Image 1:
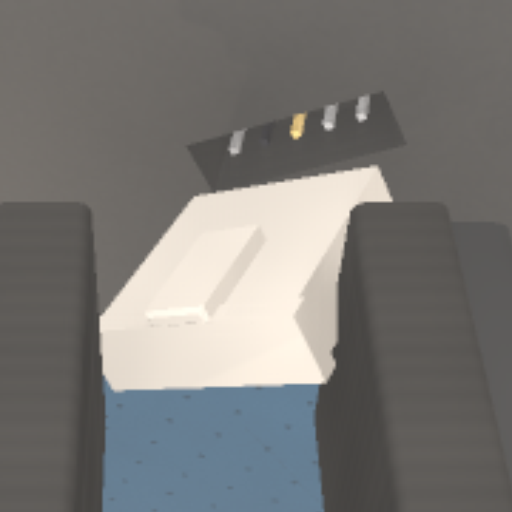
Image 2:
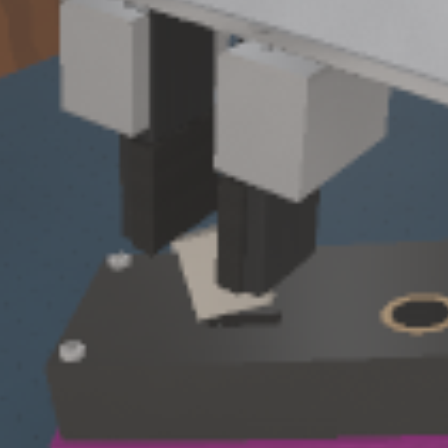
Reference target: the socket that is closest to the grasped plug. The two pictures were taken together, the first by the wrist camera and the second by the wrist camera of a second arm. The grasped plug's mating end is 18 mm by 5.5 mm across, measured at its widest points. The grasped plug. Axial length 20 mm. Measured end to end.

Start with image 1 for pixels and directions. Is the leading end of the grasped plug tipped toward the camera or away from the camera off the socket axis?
away

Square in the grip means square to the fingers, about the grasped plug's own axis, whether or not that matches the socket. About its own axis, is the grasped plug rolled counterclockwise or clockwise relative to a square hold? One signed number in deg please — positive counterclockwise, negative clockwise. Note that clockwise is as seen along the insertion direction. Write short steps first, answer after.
Across its leading end, its midline runs from [282, 179] to [306, 233]
Square in the fingers, that would run from [297, 181] to [291, 231]
So it's rolled about 29° counterclockwise
=> 29

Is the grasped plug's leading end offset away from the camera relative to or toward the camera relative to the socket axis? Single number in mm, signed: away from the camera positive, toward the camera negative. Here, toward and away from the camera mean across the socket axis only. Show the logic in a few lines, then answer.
Image 1: leading end at [294, 206], socket at [293, 145]
Image 2: leading end at [237, 308], socket at [242, 320]
Let g be the gap along the axis, d the offset away from image 1's camera, and s the offset to the right in image 1
s ≈ 1.2 mm
In image 1 it looks 5.0 mm out along the axis: 0.63 g + 0.78 d - 0.01 s = 5.0
In image 2 it looks 2.8 mm out along the axis: 0.88 g - 0.34 d - 0.32 s = 2.8
Solving: g = 4.6 mm, d = 2.7 mm
=> 2.7

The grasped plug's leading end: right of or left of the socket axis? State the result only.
right

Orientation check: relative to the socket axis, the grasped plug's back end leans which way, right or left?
left
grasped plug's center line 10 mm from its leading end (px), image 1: [247, 278]
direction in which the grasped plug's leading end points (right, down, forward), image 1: [0.45, -0.61, 0.65]
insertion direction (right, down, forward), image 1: [0.21, -0.71, 0.67]
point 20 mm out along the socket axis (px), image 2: [233, 243]
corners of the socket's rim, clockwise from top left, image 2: [207, 315], [282, 313], [279, 324], [203, 327]
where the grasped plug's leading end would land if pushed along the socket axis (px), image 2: [239, 326]
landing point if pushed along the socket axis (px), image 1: [301, 171]
